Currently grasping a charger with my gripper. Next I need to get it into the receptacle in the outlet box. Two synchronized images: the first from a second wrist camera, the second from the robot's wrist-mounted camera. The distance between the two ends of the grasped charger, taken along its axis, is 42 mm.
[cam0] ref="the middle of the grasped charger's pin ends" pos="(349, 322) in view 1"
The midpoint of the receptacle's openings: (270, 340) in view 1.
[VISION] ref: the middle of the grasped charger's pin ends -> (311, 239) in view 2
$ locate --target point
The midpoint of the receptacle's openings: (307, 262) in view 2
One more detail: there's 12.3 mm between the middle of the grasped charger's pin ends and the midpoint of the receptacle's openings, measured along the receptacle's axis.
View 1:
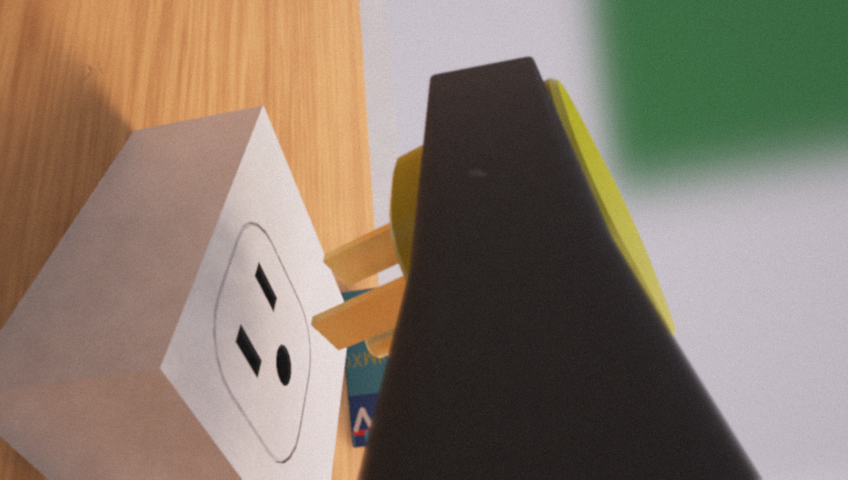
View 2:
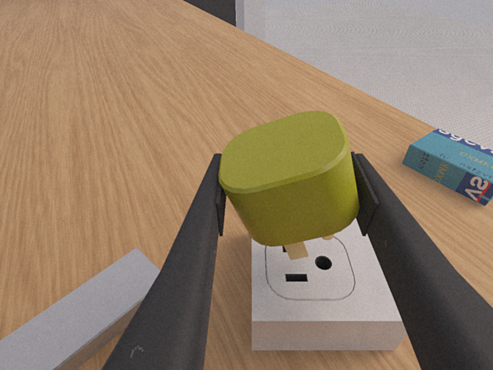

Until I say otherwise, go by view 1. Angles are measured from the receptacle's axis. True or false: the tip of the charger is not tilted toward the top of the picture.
True

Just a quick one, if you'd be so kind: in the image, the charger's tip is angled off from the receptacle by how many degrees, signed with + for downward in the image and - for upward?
+13°
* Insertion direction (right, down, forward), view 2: [0.00, 0.76, 0.64]

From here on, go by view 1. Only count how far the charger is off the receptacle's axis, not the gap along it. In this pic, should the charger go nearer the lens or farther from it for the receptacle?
Nearer

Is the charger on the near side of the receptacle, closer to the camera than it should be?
No
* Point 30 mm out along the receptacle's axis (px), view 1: (467, 312)
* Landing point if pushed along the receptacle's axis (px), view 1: (272, 333)

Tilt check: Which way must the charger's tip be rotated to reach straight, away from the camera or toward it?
The tip must be rotated 15° toward the camera.
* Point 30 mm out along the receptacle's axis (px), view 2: (320, 206)
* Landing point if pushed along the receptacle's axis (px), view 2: (307, 259)

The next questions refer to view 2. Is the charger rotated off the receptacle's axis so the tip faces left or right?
Right

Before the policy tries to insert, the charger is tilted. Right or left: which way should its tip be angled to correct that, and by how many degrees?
Left, 19 degrees
